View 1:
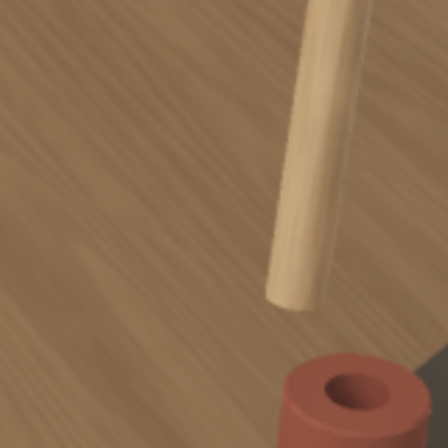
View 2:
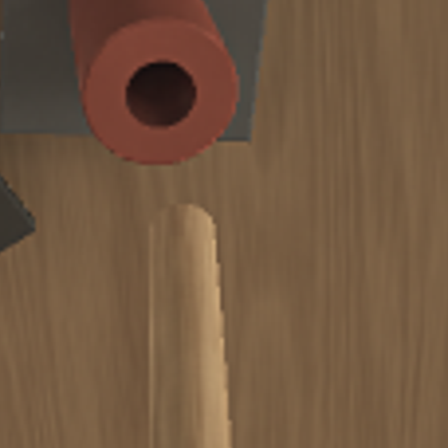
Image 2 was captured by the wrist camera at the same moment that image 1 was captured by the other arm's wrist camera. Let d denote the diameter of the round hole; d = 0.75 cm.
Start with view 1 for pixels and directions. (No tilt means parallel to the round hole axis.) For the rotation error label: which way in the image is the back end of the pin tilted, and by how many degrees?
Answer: Right, 2.0°

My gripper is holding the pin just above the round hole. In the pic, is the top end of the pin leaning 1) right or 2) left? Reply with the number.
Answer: 1

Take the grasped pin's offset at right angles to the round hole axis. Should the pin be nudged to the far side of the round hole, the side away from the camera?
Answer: No

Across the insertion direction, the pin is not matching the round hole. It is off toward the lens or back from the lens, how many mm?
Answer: Back from the lens, 11.3 mm.

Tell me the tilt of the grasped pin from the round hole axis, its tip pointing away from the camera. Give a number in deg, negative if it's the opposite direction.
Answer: -8.1
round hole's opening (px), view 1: (358, 391)
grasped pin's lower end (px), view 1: (295, 298)
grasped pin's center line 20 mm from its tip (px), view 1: (320, 135)
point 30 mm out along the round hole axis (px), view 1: (389, 154)
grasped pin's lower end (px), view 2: (181, 231)
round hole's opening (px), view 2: (160, 94)
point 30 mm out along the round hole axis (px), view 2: (201, 228)
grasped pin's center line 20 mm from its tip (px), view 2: (186, 351)
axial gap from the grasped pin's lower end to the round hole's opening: 4.3 mm
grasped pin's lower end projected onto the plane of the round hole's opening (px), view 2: (176, 212)
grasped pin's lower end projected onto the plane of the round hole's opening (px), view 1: (291, 329)

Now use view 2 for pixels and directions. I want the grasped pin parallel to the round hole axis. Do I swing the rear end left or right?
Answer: right

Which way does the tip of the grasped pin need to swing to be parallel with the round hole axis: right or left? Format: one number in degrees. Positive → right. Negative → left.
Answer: -7.1
